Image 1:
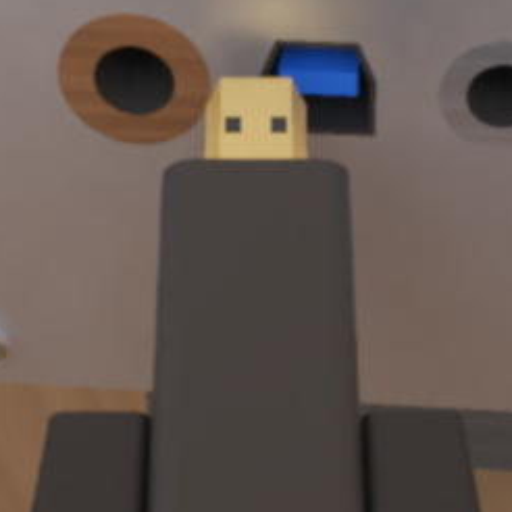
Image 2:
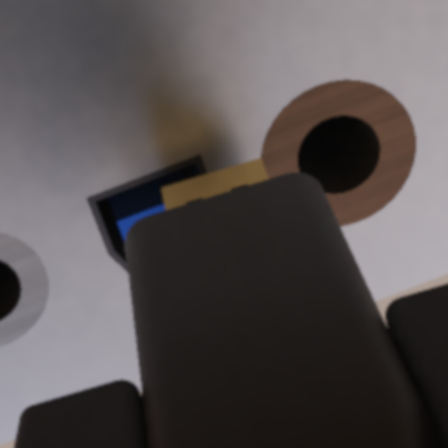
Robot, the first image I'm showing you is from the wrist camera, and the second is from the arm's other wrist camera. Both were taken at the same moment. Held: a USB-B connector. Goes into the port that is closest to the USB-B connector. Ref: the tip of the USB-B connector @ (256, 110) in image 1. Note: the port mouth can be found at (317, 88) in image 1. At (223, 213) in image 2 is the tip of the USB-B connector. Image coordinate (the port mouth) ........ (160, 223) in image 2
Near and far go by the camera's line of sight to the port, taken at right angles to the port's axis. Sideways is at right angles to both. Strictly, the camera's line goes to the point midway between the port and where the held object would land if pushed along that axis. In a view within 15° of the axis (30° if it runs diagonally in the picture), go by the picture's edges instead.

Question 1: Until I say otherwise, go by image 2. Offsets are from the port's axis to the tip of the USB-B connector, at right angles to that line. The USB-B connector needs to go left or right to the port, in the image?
Left

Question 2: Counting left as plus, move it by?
5 mm

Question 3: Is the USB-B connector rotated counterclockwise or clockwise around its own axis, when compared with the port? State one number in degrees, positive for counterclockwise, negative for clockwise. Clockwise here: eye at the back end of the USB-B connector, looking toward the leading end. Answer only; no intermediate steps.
-2

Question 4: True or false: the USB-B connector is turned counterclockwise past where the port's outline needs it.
False

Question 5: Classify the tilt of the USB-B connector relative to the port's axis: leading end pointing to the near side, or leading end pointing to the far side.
far side
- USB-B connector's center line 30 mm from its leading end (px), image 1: (256, 395)
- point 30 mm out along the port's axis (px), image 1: (281, 335)
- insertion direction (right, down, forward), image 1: [0.11, -0.75, 0.65]
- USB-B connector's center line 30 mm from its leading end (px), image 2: (273, 390)
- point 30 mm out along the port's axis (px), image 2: (255, 423)
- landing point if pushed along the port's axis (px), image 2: (215, 198)
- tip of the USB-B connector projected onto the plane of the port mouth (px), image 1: (259, 89)
